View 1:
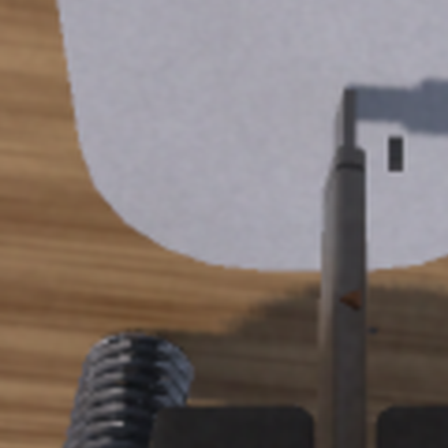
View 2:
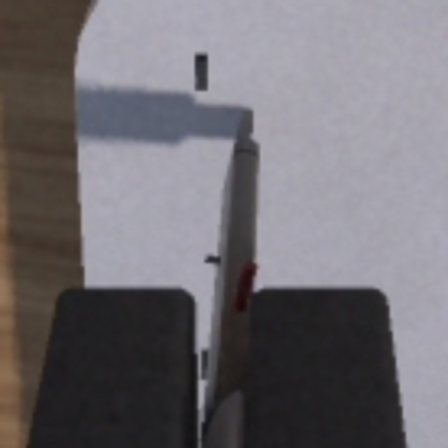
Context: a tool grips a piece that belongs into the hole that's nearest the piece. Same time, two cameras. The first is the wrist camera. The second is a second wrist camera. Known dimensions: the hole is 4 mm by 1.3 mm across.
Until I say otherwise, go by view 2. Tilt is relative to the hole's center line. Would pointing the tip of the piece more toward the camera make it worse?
No
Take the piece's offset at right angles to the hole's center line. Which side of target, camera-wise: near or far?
Far.
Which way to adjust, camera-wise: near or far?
Near.
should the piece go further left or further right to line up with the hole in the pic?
further left
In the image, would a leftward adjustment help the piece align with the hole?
Yes
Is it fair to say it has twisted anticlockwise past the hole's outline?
No
